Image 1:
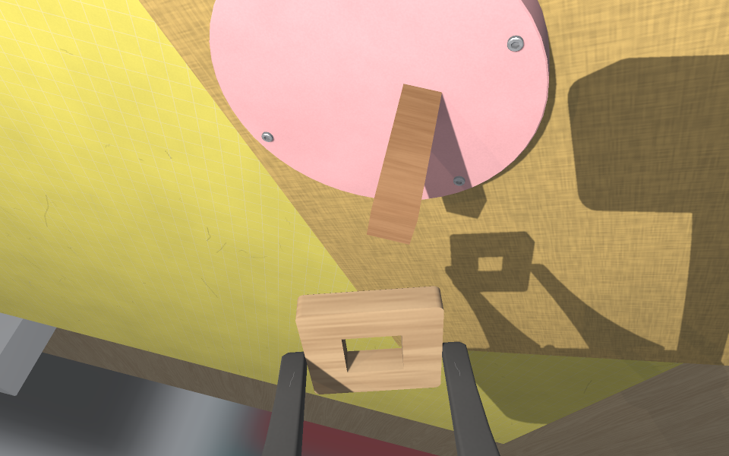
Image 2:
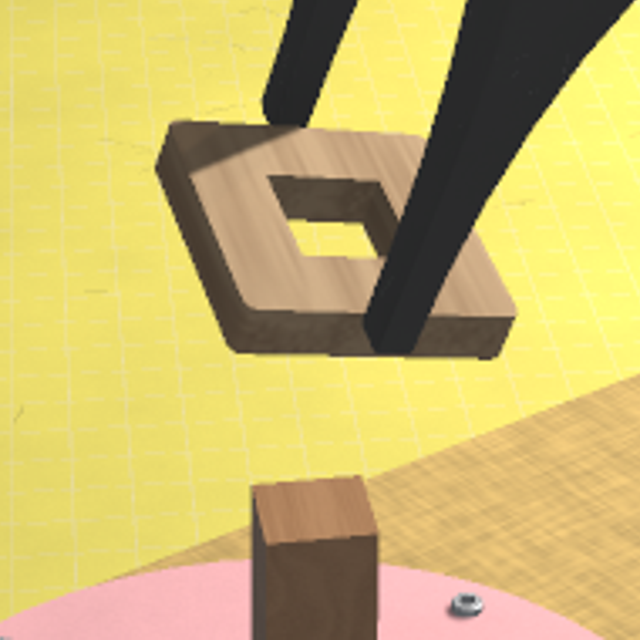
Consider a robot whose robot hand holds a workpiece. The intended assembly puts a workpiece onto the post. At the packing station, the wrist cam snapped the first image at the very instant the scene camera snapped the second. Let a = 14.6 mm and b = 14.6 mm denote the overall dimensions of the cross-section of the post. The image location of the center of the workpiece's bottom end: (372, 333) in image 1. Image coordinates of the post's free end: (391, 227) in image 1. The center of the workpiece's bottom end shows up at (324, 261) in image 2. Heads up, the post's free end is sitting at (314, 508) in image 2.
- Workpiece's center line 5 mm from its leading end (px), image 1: (373, 348)
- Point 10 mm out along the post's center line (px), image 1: (385, 254)
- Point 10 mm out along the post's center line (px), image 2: (315, 440)
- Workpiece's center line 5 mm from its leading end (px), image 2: (336, 229)
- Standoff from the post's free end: 36.3 mm
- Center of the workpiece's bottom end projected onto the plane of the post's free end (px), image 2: (321, 514)
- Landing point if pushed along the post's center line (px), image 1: (395, 227)

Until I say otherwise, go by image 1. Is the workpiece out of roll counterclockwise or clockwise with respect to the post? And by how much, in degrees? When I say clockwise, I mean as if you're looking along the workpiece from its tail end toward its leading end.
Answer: 11 degrees counterclockwise

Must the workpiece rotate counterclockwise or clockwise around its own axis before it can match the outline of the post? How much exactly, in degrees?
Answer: 11 degrees clockwise

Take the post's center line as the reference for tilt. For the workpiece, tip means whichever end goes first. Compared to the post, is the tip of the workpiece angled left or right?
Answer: Left.

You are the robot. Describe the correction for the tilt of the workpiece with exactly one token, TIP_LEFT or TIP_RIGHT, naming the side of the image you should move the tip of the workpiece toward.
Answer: TIP_RIGHT

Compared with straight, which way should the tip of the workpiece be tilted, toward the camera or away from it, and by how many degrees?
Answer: Toward the camera, 16°

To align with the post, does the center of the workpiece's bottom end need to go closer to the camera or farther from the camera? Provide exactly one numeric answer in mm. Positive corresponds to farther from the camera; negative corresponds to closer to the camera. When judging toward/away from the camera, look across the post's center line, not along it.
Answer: 0.7

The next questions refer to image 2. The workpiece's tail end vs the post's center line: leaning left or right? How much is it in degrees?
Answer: 17 degrees right

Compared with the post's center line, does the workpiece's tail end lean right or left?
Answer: Right

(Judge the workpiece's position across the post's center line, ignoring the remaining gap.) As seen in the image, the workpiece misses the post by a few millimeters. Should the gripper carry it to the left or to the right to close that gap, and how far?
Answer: To the left, 0.9 mm

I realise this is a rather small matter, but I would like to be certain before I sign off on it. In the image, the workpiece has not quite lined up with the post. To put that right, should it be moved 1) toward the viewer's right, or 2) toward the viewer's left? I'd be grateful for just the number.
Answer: 2
